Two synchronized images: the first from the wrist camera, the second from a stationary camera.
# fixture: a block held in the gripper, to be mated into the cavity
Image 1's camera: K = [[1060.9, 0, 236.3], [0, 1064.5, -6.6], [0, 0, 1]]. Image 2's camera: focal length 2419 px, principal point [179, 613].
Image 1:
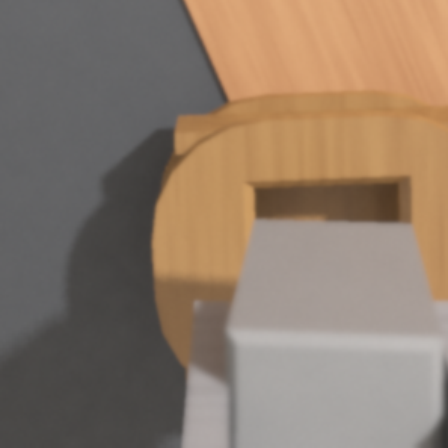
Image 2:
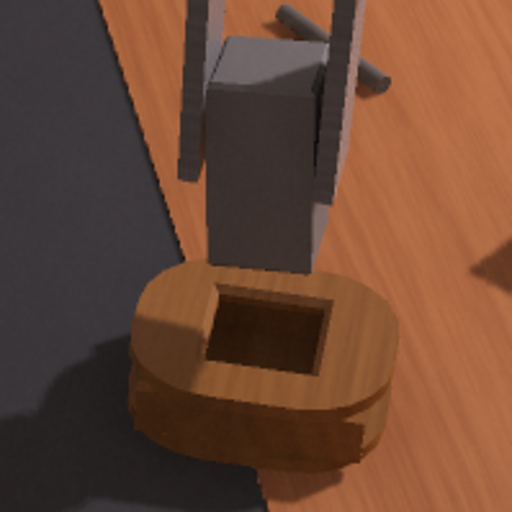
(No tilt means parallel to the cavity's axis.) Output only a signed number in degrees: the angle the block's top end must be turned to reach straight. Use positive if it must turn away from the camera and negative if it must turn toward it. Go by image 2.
-4.8
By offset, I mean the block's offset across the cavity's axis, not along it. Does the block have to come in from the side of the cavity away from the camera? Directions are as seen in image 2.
Yes
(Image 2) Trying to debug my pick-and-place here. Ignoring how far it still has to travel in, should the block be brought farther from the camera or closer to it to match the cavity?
Closer
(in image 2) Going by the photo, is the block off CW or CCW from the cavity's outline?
It's off 2.3° CW.
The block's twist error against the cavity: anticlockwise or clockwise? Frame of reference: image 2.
The twist error is clockwise.
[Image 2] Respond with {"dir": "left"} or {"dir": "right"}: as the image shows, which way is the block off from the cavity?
{"dir": "left"}
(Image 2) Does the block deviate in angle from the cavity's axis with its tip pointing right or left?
right
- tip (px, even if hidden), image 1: [331, 296]
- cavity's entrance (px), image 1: [329, 259]
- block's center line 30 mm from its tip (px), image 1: [332, 411]
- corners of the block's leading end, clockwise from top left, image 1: [262, 225], [403, 229], [401, 367], [261, 361]
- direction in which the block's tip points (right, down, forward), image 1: [0.09, -0.07, 0.99]
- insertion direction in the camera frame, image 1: [0.00, -0.14, 0.99]
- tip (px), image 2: [268, 245]
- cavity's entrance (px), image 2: [265, 328]
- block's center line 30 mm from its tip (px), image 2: [269, 93]
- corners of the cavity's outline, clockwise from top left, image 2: [219, 288], [325, 303], [312, 370], [202, 354]
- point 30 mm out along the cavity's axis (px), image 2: [278, 193]
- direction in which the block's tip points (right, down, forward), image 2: [0.02, 0.76, 0.65]
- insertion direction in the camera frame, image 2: [-0.05, 0.70, 0.72]
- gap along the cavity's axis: 16.9 mm
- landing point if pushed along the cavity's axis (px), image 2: [260, 319]
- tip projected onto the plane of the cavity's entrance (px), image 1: [320, 242]
